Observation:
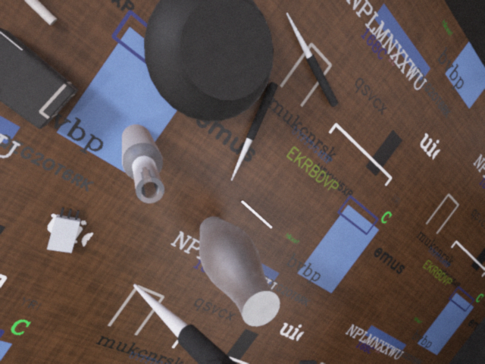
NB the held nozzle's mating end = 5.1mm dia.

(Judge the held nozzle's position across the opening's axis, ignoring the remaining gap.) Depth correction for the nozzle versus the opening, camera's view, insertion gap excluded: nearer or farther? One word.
nearer

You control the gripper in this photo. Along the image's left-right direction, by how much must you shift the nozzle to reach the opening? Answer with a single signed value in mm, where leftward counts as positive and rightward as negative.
-10.7 mm

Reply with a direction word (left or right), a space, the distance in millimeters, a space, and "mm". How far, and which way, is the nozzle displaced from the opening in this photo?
left 10.7 mm

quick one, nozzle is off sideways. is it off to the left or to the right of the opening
to the left

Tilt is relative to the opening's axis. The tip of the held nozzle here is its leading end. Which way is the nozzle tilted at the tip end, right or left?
Left

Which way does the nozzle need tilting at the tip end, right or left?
Right

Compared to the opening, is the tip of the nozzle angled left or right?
Left.
